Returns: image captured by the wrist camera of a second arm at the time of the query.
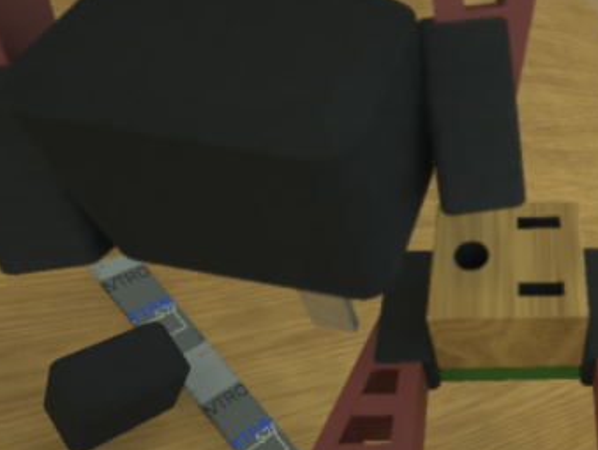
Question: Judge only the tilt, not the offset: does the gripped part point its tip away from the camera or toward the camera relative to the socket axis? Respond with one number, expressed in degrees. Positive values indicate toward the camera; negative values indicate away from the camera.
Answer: -1
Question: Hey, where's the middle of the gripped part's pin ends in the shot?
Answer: [319, 281]
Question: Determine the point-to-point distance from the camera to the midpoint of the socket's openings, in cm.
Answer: 10.4 cm
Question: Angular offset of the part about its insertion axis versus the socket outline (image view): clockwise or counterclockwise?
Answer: clockwise
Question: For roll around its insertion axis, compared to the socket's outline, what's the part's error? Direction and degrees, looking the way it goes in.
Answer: Clockwise 11°
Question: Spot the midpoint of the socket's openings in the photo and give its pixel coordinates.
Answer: [508, 255]
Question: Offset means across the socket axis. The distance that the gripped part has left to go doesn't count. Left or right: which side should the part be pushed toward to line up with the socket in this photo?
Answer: right
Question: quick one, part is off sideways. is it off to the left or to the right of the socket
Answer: to the left
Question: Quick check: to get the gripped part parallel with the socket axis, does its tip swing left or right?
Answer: Right
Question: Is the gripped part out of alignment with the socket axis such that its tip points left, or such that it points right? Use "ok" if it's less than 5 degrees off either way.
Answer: ok
